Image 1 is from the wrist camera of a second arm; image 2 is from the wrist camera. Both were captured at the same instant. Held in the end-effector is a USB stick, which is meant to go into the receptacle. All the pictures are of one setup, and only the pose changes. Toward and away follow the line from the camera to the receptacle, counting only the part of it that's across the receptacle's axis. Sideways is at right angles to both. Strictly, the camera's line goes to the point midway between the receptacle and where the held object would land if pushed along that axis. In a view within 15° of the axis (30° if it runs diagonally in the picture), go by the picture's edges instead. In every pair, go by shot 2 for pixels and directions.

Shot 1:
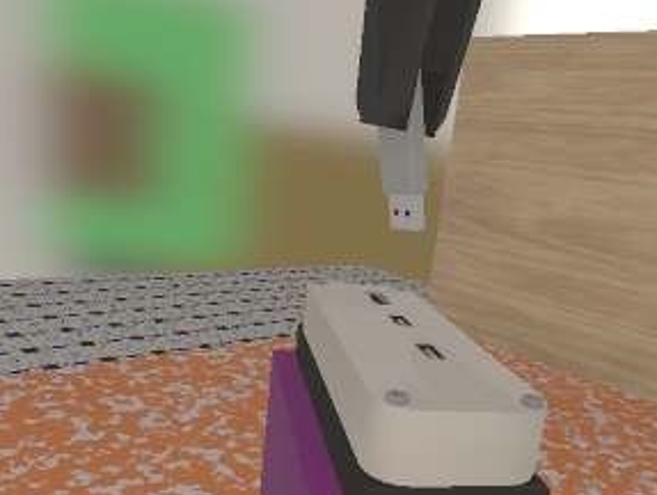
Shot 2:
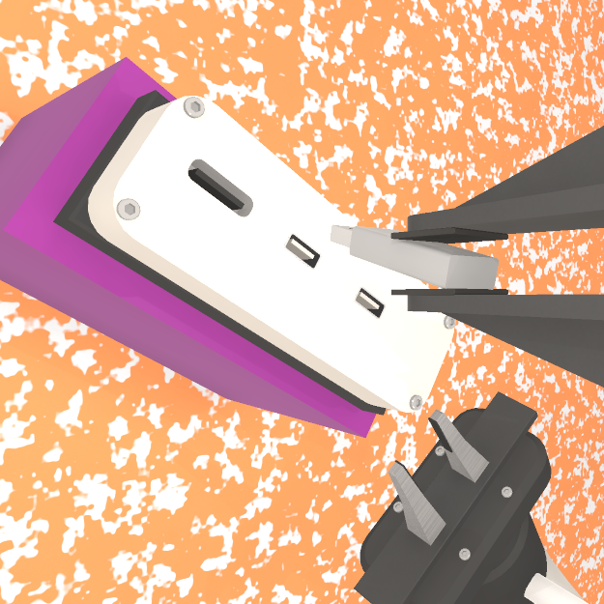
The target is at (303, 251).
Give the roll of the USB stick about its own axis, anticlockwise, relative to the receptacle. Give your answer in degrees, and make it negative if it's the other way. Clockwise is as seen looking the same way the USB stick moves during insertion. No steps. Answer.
30
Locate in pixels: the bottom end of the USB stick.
(348, 234)
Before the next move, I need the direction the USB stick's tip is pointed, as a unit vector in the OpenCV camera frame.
[-0.62, -0.24, 0.75]

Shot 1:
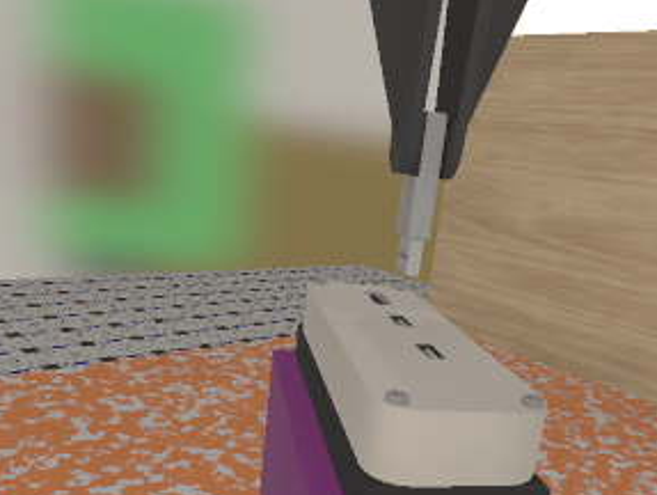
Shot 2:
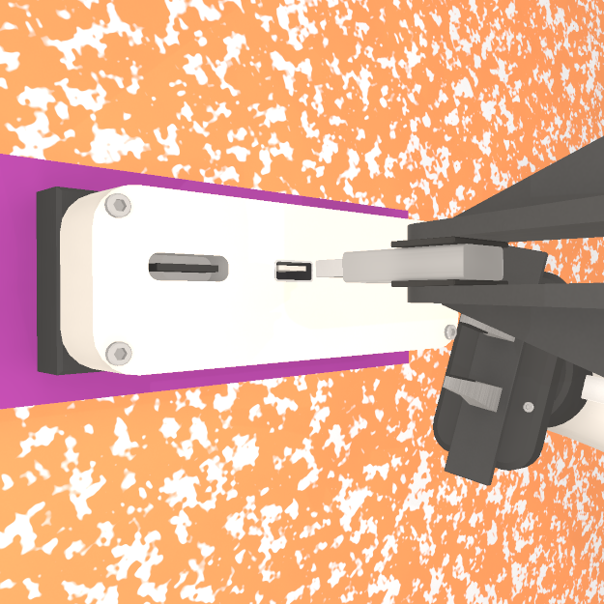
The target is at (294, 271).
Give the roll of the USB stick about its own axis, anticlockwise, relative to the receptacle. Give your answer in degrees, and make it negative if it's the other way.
0
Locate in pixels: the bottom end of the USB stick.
(332, 269)
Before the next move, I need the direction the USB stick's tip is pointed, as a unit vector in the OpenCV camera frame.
[-0.75, 0.00, 0.66]

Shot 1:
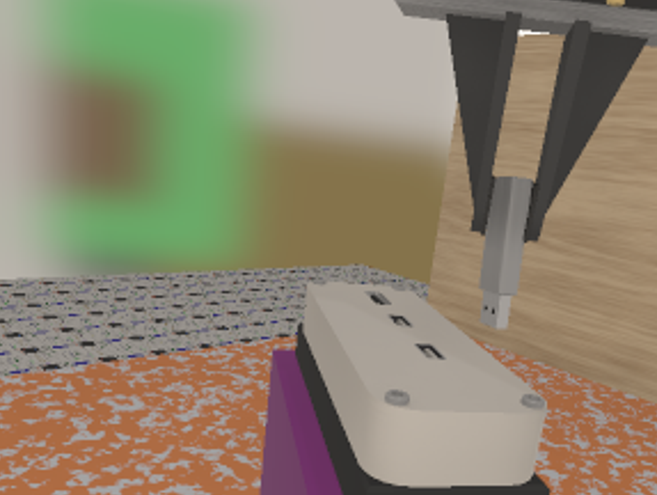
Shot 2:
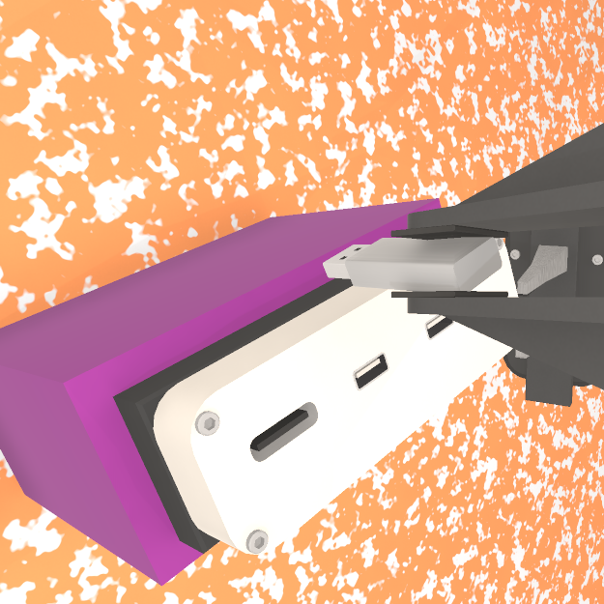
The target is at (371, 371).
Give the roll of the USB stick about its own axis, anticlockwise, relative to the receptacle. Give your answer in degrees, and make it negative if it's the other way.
5
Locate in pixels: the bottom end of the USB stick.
(340, 260)
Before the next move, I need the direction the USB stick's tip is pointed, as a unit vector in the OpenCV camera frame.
[-0.68, -0.06, 0.73]

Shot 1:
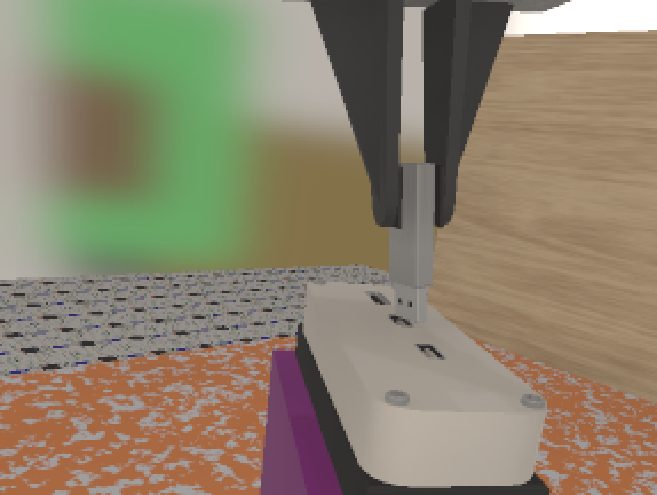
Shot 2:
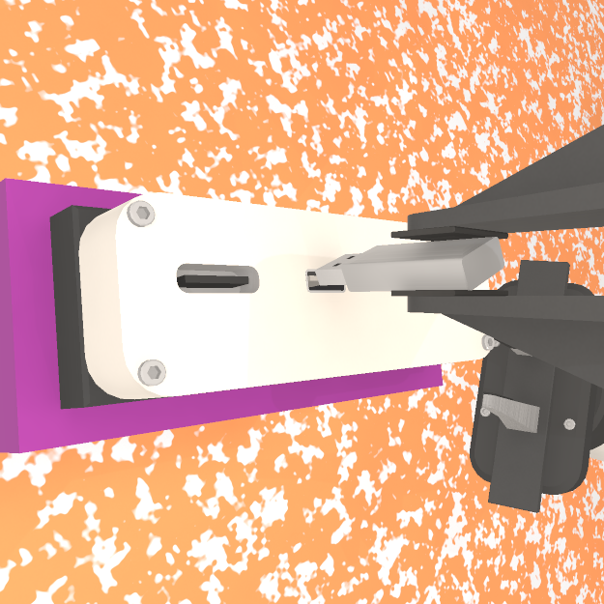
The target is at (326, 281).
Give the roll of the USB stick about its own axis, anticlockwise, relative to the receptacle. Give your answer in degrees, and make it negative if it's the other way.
24
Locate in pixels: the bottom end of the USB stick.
(332, 269)
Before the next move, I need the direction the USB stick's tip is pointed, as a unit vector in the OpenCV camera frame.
[-0.75, 0.00, 0.66]

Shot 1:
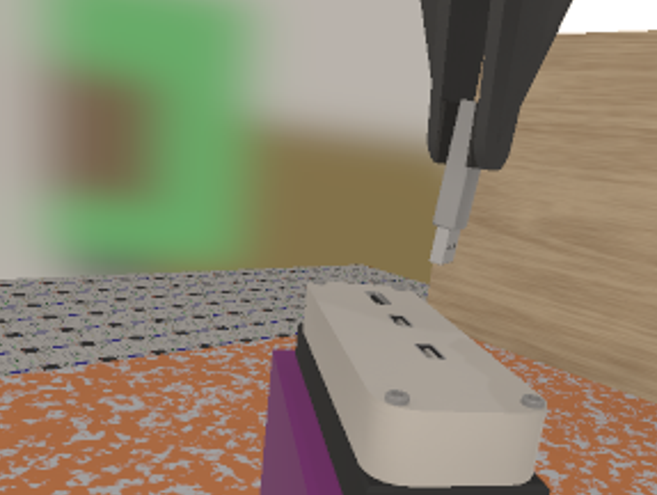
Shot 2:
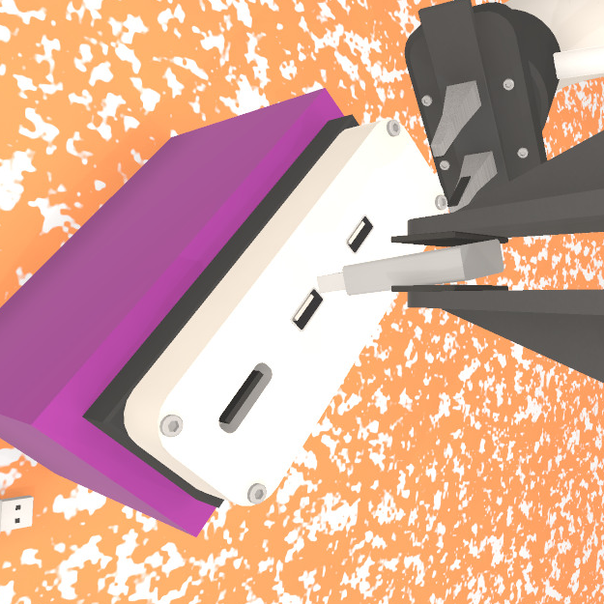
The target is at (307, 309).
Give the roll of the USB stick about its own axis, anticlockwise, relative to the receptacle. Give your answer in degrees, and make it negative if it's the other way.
-39
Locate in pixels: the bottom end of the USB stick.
(334, 281)
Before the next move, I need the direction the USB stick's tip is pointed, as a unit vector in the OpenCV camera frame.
[-0.73, 0.08, 0.67]

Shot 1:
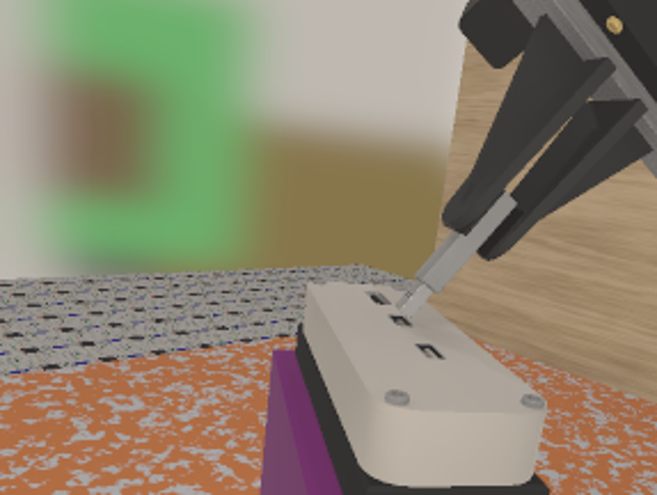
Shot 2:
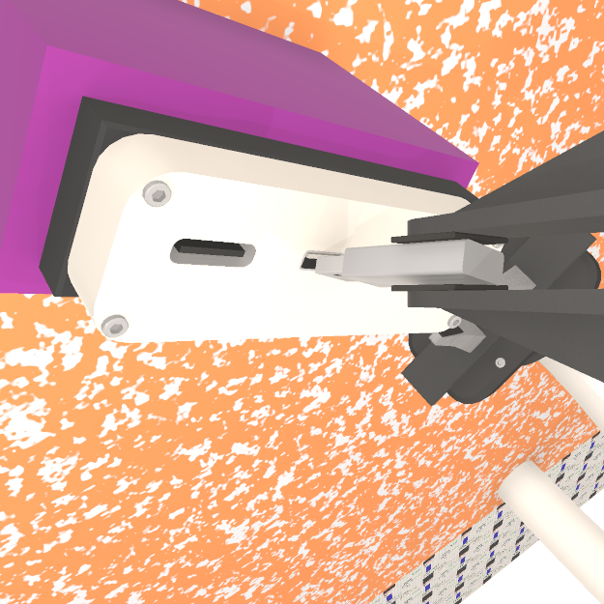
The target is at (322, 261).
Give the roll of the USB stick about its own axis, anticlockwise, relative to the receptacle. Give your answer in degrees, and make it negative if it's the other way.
-10
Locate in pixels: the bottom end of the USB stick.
(332, 269)
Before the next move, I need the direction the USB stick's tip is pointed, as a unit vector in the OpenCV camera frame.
[-0.75, 0.00, 0.66]
